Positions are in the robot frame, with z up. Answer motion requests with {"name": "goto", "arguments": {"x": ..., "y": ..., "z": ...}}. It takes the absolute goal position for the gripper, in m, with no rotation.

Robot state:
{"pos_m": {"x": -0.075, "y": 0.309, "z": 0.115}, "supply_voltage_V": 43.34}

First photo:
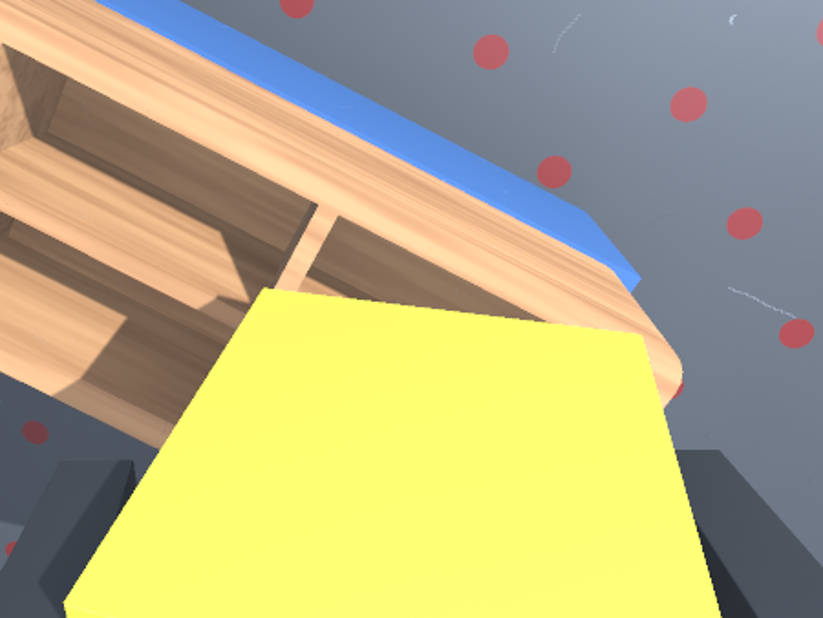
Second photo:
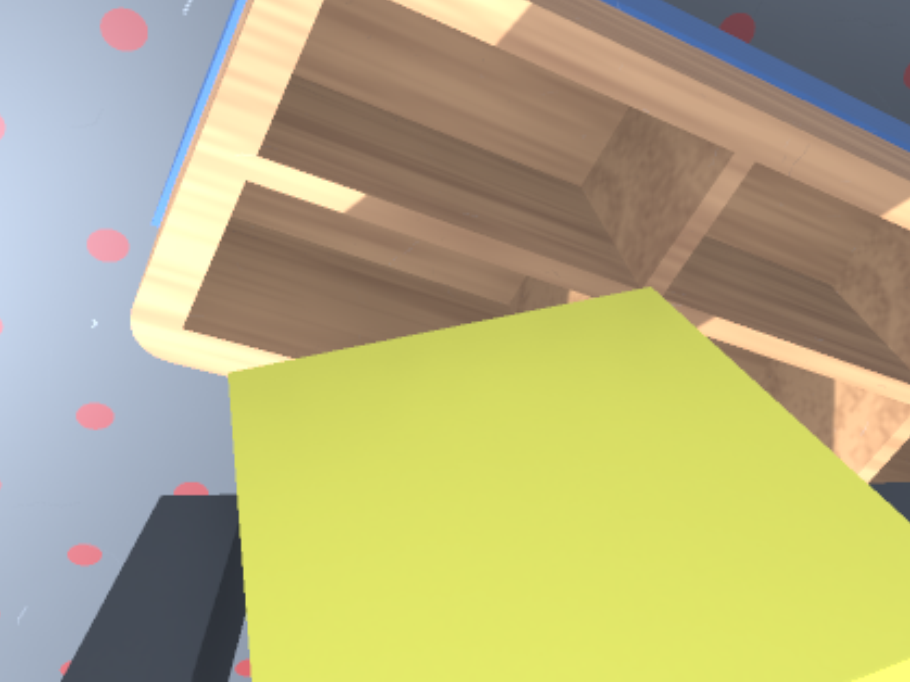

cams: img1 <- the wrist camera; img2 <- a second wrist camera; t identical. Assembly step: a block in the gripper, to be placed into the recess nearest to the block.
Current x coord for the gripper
-0.075 m

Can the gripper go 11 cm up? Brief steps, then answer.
Now at {"x": -0.075, "y": 0.309, "z": 0.115}
Move by {"x": 0.000, "y": 0.000, "z": 0.110}
x: -0.075 + 0.000 = -0.075
y: 0.309 + 0.000 = 0.309
z: 0.115 + 0.110 = 0.225
Answer: {"name": "goto", "arguments": {"x": -0.075, "y": 0.309, "z": 0.225}}
